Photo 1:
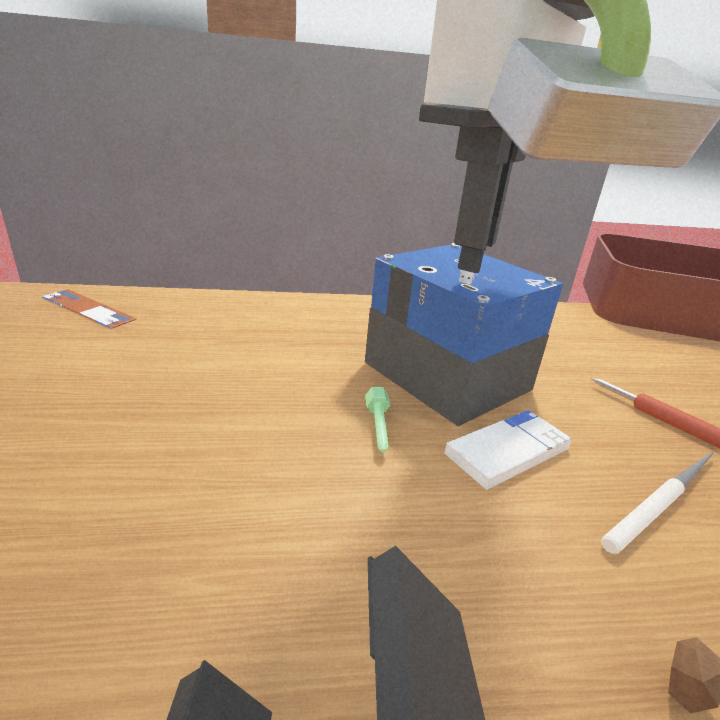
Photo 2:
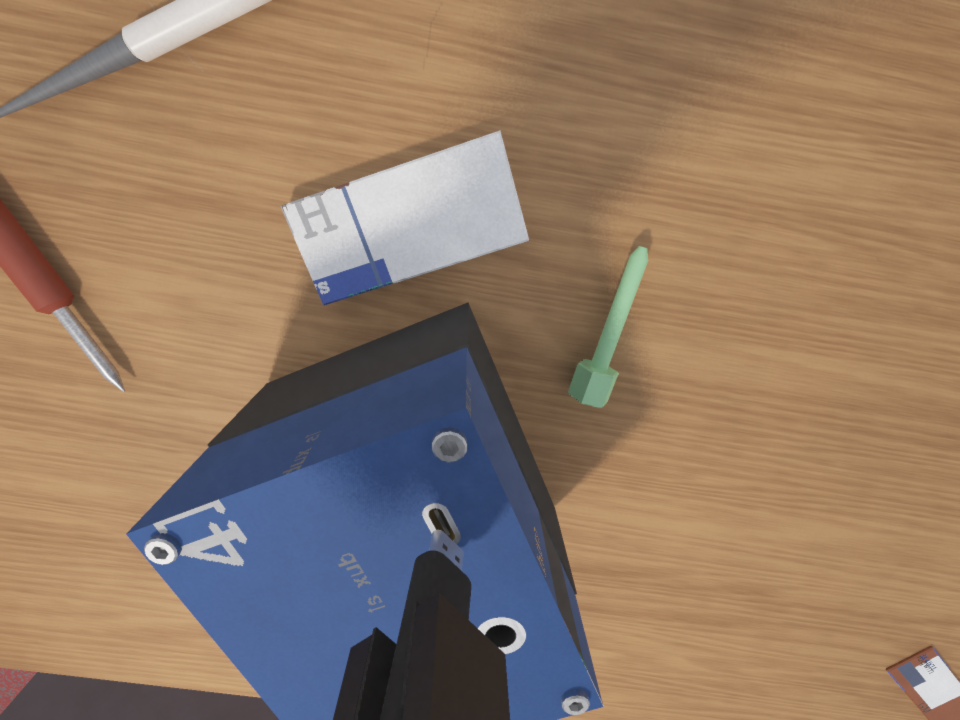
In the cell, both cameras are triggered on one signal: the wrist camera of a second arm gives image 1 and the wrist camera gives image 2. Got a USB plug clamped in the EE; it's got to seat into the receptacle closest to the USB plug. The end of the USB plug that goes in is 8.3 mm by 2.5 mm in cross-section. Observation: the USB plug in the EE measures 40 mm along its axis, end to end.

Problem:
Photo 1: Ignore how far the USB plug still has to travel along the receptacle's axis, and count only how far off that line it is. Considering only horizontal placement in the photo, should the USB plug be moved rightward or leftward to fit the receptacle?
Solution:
It should be moved rightward.
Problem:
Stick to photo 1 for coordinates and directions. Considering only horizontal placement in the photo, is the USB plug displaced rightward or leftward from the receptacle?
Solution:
It's displaced leftward.
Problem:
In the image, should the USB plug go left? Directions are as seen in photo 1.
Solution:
No
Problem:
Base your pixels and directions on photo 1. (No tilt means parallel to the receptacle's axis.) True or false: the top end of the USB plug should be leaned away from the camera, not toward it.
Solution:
False
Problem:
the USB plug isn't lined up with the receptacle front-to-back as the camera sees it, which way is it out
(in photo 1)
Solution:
back, away from the camera
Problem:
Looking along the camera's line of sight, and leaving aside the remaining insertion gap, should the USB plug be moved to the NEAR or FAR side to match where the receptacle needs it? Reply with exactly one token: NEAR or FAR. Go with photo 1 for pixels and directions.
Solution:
NEAR
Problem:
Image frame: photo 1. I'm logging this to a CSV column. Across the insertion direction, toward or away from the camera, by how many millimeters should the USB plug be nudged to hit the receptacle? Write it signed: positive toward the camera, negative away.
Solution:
1.9
